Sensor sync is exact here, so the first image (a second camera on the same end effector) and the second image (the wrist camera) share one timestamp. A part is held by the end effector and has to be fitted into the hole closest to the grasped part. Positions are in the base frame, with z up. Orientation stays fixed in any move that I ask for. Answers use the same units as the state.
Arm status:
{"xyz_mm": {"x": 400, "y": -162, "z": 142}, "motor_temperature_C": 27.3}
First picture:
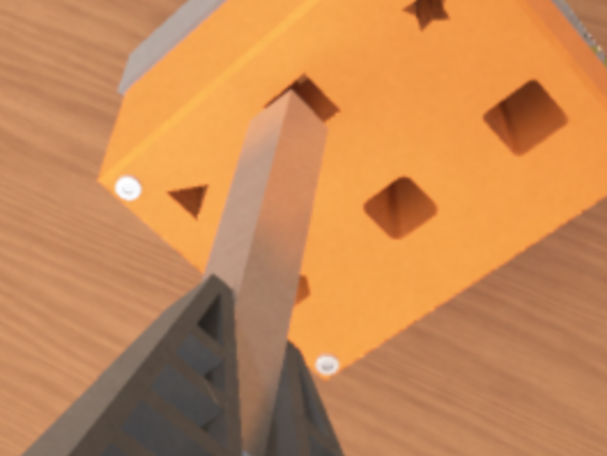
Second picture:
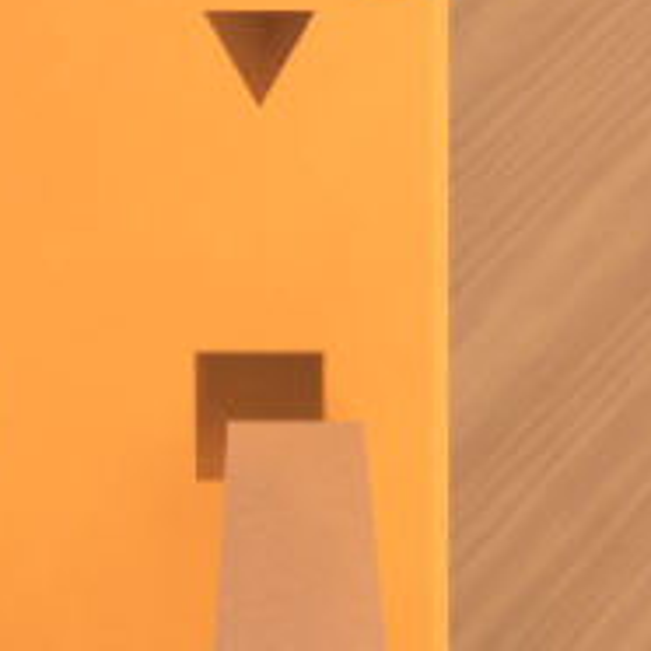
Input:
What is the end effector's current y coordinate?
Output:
-162
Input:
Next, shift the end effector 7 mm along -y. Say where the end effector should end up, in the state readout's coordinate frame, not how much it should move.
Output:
{"x": 400, "y": -169, "z": 142}
